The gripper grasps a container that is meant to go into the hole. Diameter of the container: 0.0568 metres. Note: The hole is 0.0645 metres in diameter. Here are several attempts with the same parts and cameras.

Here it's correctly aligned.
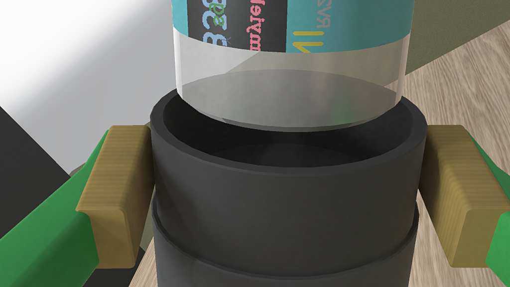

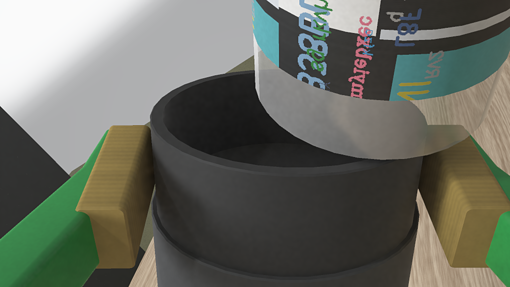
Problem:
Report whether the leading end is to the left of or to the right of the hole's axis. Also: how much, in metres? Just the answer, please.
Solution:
right, 0.0202 m

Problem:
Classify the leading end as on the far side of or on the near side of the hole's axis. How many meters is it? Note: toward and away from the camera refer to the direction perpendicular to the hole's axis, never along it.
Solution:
near side, 0.0006 m

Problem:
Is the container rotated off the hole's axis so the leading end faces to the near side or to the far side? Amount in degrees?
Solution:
far side, 19°

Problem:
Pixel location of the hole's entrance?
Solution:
(287, 109)

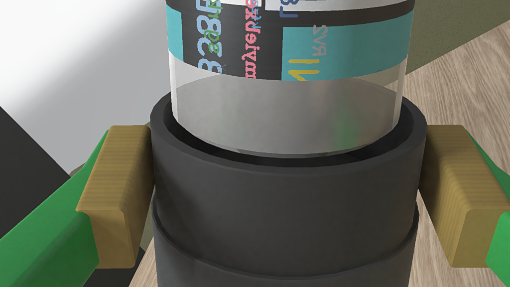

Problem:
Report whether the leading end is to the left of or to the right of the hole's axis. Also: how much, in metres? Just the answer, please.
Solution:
left, 0.0007 m

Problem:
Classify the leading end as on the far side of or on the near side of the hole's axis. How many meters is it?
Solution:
near side, 0.0033 m

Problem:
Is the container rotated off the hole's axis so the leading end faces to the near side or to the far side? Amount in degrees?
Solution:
0°

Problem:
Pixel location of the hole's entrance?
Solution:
(287, 109)

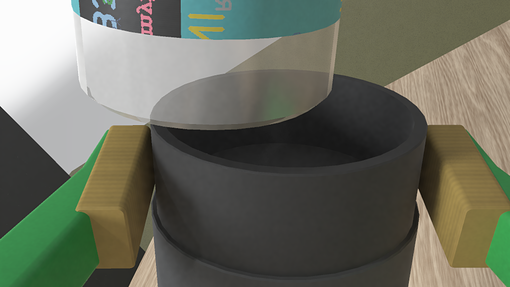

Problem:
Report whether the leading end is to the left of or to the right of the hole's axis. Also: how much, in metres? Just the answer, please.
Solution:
left, 0.0194 m

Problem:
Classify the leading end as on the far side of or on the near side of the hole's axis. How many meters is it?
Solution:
near side, 0.0124 m

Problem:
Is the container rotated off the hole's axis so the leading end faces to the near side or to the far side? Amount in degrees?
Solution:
far side, 1°

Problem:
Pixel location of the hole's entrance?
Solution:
(287, 109)

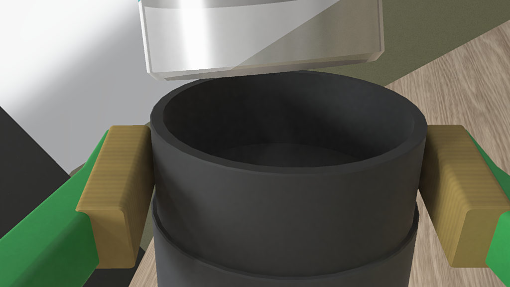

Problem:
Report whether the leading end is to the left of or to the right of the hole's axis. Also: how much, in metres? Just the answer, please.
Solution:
left, 0.0057 m

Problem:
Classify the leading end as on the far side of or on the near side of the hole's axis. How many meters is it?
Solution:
near side, 0.0049 m

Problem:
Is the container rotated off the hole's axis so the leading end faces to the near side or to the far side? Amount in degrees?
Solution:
near side, 16°

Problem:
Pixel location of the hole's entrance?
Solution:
(287, 109)

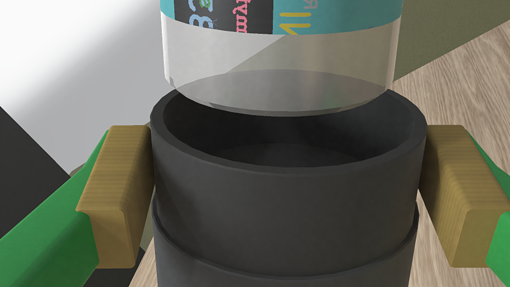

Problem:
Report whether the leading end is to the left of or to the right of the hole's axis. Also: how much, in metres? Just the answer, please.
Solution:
left, 0.0027 m

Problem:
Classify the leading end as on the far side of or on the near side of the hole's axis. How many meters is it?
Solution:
near side, 0.0003 m

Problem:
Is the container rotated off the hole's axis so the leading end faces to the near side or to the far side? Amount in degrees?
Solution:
0°

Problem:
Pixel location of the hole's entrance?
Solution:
(287, 109)

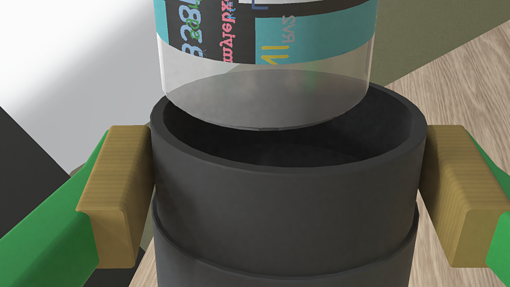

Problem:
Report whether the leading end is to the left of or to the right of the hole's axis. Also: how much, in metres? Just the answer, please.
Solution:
left, 0.0063 m

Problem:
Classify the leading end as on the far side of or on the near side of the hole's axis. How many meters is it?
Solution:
far side, 0.0120 m

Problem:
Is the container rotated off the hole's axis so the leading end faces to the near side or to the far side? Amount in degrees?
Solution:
far side, 6°

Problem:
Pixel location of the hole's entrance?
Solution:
(287, 109)

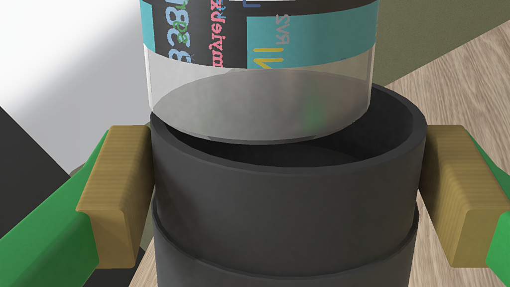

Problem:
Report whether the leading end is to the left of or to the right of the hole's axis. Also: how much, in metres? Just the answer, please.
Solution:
left, 0.0074 m

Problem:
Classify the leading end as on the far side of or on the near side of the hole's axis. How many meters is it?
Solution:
far side, 0.0011 m

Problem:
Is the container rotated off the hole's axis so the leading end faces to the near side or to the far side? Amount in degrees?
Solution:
0°

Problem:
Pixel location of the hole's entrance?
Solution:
(287, 109)
